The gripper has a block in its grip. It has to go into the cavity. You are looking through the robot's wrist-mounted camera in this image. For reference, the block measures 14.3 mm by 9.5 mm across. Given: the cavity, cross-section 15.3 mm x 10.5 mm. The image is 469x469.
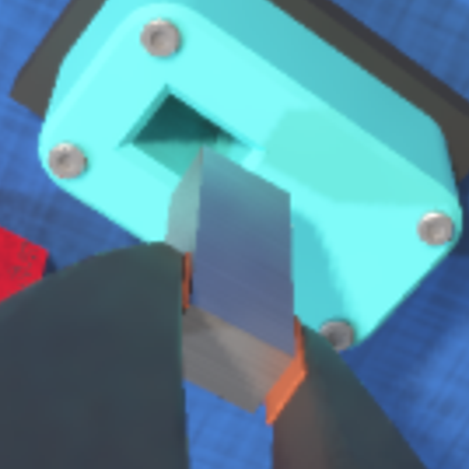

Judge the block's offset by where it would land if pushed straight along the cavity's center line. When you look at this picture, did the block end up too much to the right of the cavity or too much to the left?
right
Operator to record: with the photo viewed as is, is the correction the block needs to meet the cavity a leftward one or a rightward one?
Leftward
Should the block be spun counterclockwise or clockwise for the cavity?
Clockwise
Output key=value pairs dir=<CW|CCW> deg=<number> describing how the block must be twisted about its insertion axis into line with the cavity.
dir=CW deg=5
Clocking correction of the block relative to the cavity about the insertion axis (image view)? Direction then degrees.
CW 5 deg
